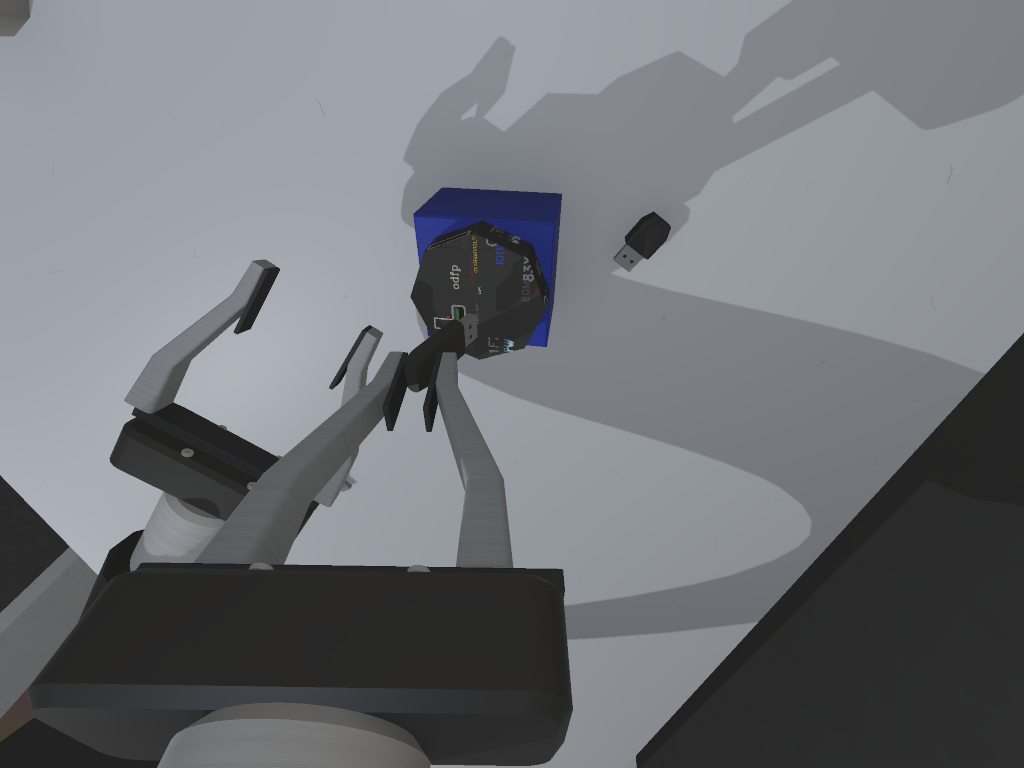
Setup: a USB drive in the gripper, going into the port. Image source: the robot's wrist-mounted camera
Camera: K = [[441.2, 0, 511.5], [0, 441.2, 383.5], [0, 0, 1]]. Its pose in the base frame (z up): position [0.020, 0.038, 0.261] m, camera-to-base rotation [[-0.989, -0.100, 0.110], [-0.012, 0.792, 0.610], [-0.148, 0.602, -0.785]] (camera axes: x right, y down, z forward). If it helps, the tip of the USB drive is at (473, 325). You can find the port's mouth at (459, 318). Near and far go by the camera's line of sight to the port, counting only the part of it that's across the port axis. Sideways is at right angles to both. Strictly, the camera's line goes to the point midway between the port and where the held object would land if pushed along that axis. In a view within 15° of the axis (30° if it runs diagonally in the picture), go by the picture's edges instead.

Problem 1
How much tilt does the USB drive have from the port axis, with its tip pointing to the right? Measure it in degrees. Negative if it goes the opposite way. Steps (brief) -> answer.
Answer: Tip at (473, 325)
30 mm back along its center line: (434, 357)
If it were straight, that would be at (457, 361)
The difference has a component of 22.4 px to the left
At about 2.43 px/mm, that's 22.4 / 2.43 = 9.2 mm
Its back end leans asin(9.2 / 30) = 18° that way, so its tip points to the right
Answer: 18
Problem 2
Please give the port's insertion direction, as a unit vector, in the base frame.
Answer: [0.00, 0.00, -1.00]
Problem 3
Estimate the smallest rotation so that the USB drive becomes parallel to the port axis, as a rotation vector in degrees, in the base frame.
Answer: [1, -20, 0]
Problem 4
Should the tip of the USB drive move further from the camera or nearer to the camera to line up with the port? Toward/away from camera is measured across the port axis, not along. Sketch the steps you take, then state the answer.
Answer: Tip at (473, 325), port at (459, 318)
Gap along the axis ≈ 10.3 mm
Pushed straight in, it lands at (477, 314)
Its miss has a component of 11.6 px nearer to the camera
Scale that way ≈ 1.74 px/mm
Offset = 11.6 / 1.74 = 6.7 mm
Answer: Further
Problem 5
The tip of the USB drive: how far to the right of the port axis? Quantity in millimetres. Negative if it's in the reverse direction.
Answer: 7.3
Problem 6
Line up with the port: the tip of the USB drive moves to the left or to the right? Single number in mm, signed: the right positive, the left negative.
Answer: -7.3
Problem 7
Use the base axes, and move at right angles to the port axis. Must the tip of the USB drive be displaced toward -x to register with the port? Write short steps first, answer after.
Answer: Move to the right ≈ -7.3 mm, along [-0.91, 0.41, 0.00]
Move further from the camera ≈ 6.7 mm, along [0.41, 0.91, 0.00]
x: -7.3 × -0.91 + 6.7 × 0.41 = 9.4 mm
Answer: No
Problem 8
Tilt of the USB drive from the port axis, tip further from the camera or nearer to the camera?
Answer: Nearer
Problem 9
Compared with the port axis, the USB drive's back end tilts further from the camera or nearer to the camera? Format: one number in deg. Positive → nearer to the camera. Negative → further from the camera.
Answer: -10
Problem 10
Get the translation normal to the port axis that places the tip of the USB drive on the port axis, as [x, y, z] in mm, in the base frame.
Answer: [9.4, 3.0, 0.0]
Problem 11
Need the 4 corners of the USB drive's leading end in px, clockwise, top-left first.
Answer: (468, 312), (476, 314), (477, 337), (469, 334)
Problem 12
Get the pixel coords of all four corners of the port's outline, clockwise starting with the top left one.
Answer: (453, 306), (463, 307), (465, 330), (454, 329)
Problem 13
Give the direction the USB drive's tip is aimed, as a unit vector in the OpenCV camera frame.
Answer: [0.48, -0.54, 0.69]
